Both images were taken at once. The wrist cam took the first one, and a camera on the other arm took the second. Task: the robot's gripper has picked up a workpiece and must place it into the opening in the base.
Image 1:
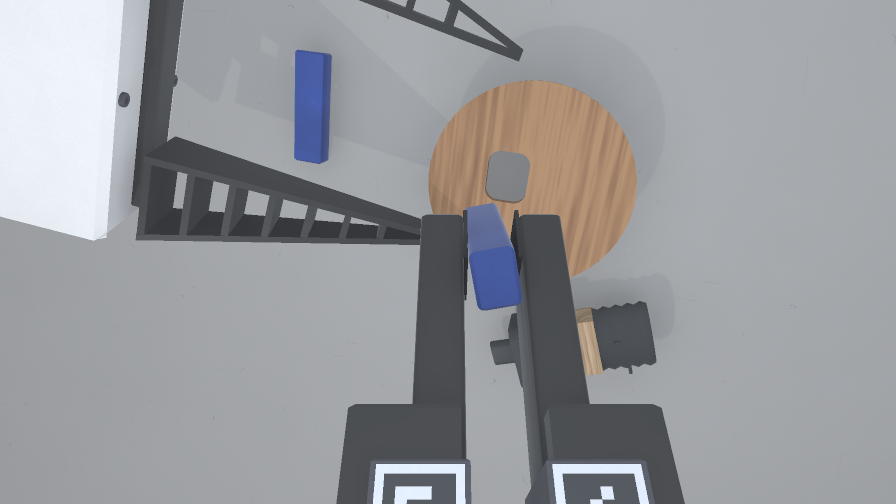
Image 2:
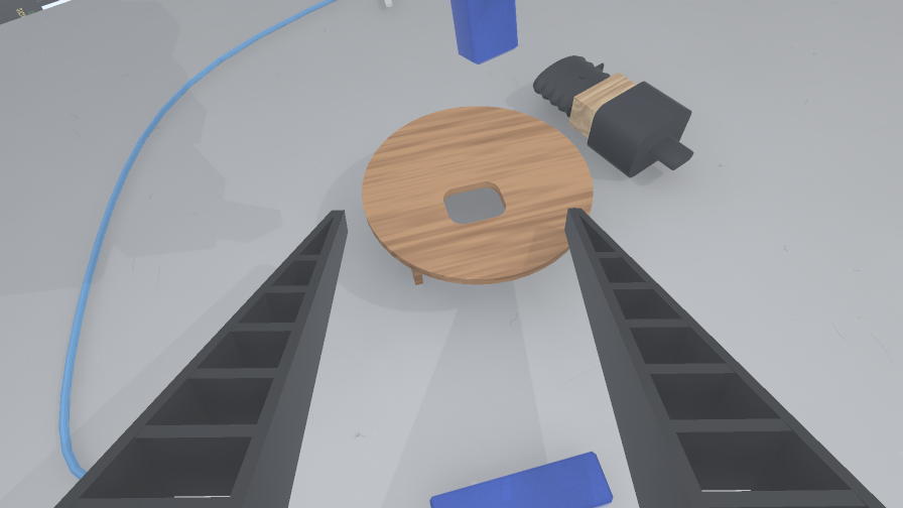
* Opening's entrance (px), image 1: (507, 177)
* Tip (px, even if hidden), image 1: (483, 226)
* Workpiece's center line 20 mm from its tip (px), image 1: (487, 244)
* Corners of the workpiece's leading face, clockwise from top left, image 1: (466, 209), (494, 204), (500, 243), (473, 247)
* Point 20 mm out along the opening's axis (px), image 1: (501, 187)
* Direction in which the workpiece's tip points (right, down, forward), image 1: [0.00, -0.29, 0.96]
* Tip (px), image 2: (488, 51)
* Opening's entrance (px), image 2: (474, 202)
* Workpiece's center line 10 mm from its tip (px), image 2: (484, 13)
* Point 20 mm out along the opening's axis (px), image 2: (474, 162)
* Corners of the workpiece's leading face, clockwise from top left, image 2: (460, 55), (498, 39), (516, 48), (477, 65)
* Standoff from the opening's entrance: 60.4 mm
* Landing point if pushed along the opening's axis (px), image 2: (483, 200)
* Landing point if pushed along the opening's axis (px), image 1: (505, 185)
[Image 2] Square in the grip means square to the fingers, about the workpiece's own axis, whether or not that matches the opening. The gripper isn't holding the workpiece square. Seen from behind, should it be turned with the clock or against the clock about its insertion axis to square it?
It should be turned with the clock.
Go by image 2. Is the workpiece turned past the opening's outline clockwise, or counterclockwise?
counterclockwise
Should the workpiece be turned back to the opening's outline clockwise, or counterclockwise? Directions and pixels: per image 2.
clockwise
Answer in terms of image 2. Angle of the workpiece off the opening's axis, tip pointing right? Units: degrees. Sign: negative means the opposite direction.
+7.5
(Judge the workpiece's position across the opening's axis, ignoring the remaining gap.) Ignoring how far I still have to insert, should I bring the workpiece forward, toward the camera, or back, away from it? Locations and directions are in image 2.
I should bring it forward.
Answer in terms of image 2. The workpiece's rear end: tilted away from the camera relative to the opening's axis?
Yes
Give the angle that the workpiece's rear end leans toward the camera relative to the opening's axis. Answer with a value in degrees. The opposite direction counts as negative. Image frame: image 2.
-9.7
